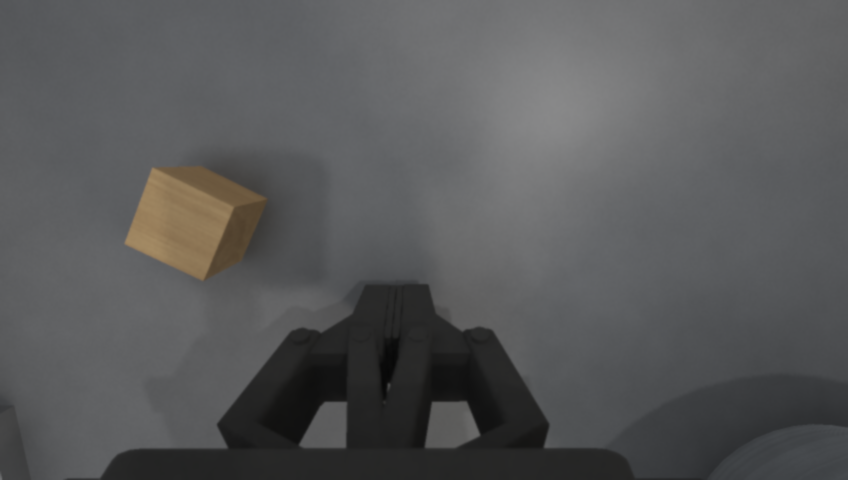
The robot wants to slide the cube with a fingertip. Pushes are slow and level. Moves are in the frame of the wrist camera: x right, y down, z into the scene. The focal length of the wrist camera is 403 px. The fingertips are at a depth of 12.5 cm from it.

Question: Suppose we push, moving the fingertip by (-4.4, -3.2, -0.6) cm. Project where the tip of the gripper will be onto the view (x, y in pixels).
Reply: (247, 203)

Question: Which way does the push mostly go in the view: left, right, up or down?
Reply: left

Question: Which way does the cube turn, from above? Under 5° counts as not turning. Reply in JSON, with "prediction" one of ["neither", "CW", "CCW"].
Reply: {"prediction": "CCW"}

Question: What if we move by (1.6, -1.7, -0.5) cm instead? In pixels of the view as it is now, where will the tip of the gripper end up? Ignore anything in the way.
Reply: (450, 252)
